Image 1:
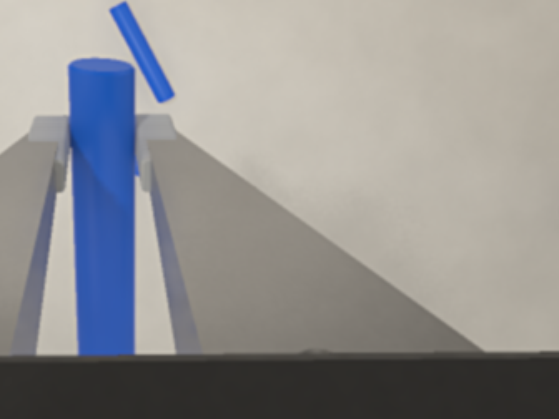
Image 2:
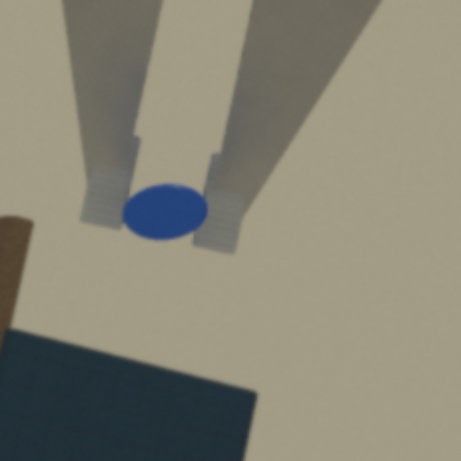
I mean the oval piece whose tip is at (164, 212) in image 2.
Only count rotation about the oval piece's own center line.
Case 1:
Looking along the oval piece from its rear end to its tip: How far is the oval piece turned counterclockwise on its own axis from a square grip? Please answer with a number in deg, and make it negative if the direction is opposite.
-19.0

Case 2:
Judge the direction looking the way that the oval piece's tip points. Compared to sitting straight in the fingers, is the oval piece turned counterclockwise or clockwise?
Clockwise
